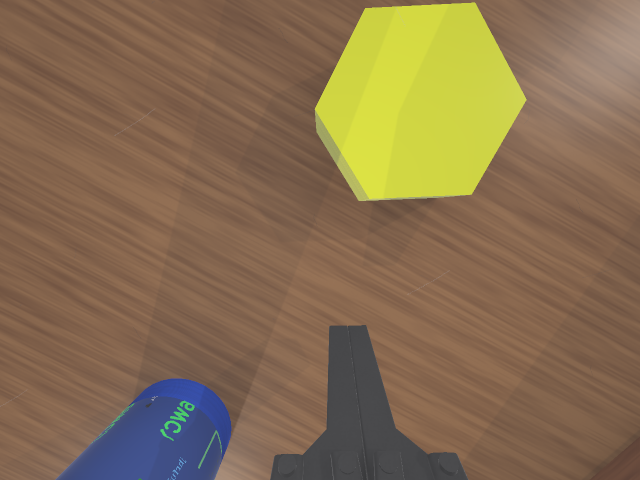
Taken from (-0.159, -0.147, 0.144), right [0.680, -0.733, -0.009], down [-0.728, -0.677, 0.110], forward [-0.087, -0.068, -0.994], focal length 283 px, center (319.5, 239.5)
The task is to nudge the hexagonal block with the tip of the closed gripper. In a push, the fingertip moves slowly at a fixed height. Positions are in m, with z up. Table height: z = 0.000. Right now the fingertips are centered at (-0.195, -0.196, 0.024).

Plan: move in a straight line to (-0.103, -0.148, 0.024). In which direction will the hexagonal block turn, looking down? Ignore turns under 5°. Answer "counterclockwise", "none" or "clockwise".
none
